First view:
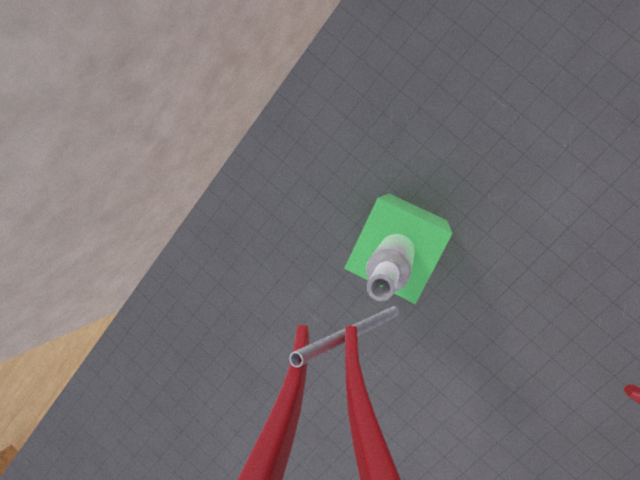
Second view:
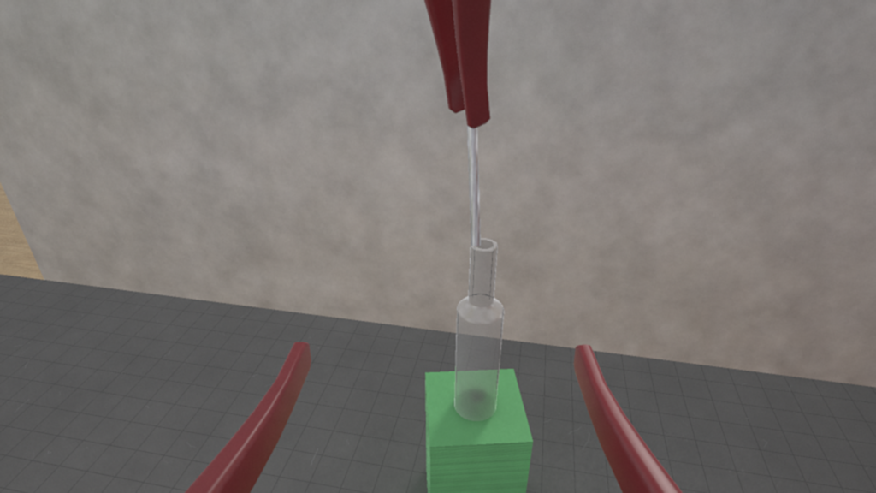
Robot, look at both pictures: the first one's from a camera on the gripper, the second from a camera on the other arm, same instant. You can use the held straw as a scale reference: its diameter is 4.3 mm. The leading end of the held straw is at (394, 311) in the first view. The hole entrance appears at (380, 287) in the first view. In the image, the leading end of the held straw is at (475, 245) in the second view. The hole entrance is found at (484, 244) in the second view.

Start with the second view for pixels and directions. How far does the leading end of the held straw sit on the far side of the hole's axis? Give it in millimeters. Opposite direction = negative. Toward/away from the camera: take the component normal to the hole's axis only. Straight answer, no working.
-10.3

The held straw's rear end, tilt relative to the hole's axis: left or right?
left

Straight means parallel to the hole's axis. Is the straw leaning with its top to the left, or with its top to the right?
Top to the left

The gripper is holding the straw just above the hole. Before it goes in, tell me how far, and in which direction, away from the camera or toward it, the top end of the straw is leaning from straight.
16 degrees, away from the camera

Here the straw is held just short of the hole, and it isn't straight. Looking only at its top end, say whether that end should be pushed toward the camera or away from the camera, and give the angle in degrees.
Toward the camera, 16°
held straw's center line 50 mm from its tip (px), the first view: (342, 336)
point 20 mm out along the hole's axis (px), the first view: (375, 299)
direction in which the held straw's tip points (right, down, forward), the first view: [0.48, -0.03, 0.88]
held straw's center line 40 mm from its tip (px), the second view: (473, 151)
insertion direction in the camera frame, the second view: [0.00, 0.86, 0.51]
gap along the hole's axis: 5.3 mm
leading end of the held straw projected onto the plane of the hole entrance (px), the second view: (475, 255)
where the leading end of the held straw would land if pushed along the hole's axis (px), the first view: (395, 307)

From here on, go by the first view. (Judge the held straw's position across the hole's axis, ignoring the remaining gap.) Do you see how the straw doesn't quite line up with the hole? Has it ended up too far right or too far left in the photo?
It's ended up too far right.

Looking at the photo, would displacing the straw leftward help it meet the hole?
Yes
